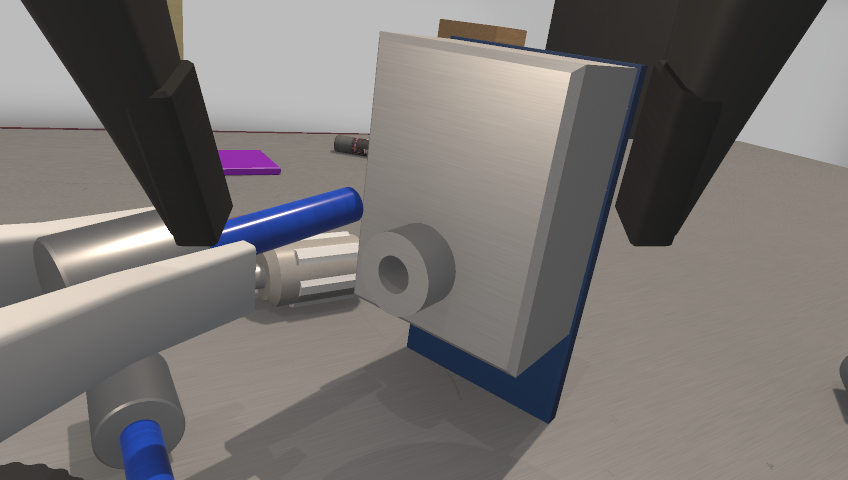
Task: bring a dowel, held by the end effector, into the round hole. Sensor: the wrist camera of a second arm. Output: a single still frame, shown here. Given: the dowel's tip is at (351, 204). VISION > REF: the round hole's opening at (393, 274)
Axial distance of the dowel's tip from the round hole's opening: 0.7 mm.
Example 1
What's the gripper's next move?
Tilt the dowel's back end 2.6 degrees up in the image and 7.0 degrees towards the camera, pivoting on its tip. Shift the dowel 19.2 mm down in the image and 5.7 mm towards the camera. Then push it straight in.
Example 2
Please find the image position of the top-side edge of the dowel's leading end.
(345, 187)
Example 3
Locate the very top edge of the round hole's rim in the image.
(387, 255)
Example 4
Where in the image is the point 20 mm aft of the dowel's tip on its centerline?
(281, 225)
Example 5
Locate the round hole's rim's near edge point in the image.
(407, 271)
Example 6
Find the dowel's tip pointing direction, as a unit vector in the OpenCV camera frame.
[0.68, -0.28, 0.68]
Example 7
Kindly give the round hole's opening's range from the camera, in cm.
13.6 cm
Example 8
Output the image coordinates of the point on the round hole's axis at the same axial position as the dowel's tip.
(391, 275)
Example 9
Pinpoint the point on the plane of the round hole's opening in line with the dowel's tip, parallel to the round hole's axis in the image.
(353, 203)
